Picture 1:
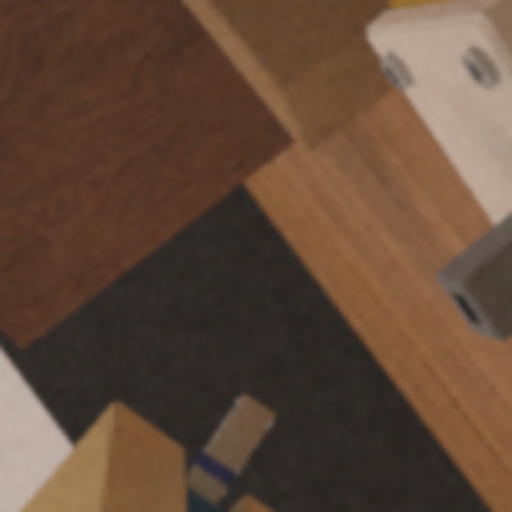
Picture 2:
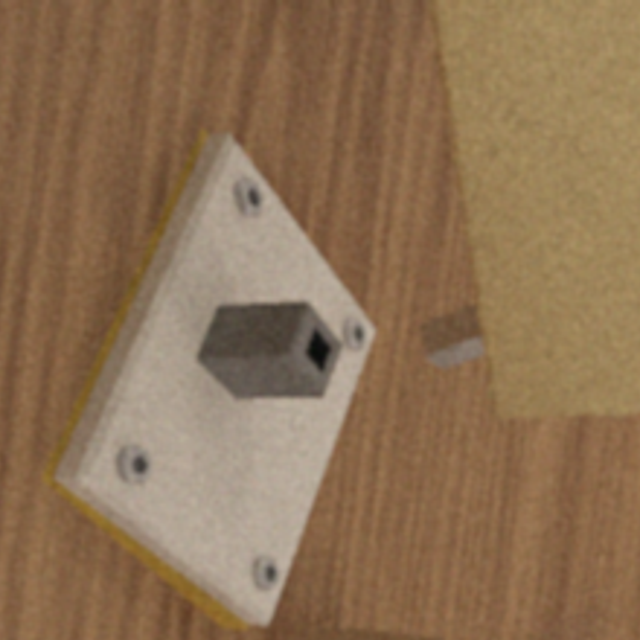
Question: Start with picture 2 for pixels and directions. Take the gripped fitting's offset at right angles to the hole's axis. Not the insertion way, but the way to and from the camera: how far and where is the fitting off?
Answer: 15.1 mm too close to the camera
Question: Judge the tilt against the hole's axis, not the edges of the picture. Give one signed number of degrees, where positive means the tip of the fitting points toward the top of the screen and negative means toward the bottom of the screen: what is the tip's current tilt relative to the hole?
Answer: -16
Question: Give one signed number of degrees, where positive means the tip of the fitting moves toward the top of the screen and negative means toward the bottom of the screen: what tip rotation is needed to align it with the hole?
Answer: 16
